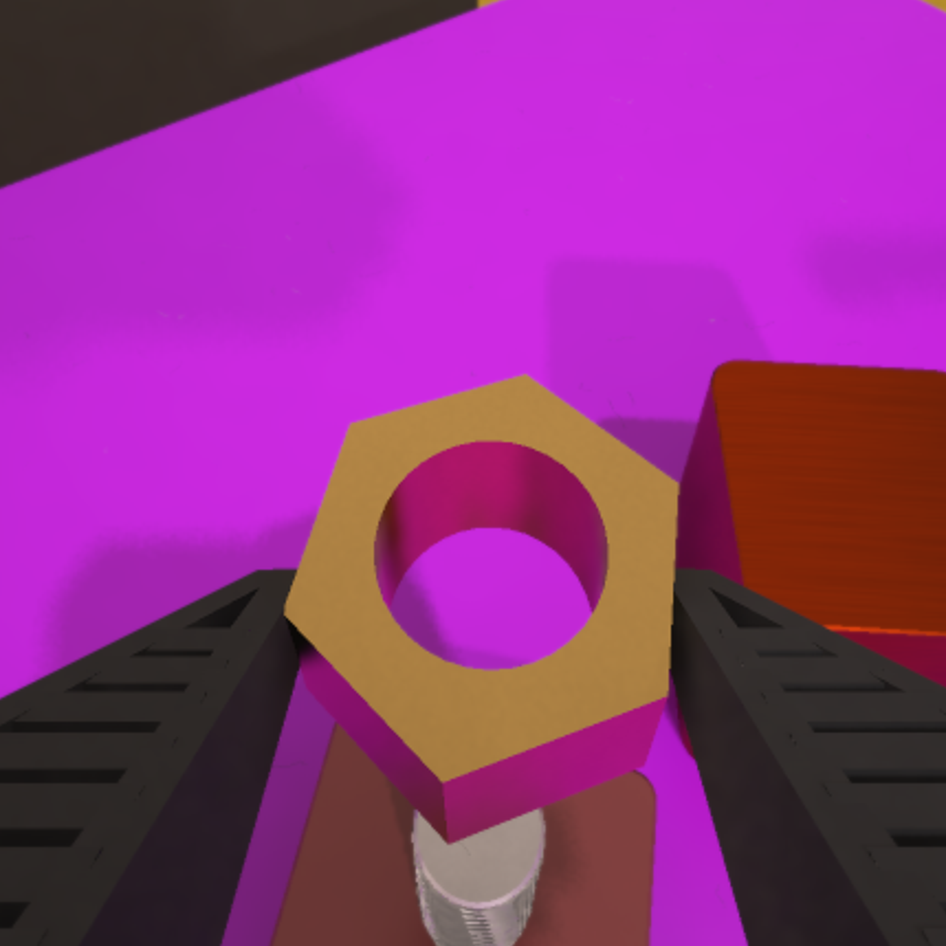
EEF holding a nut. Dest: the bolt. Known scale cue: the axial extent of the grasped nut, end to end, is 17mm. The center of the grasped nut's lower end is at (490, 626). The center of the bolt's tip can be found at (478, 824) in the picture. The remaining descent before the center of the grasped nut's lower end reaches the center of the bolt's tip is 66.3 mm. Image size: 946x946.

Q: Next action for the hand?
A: It's lined up and straight, so slide it straight on.
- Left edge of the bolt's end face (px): (416, 824)
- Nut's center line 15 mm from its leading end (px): (491, 555)
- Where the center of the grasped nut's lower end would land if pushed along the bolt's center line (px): (478, 822)
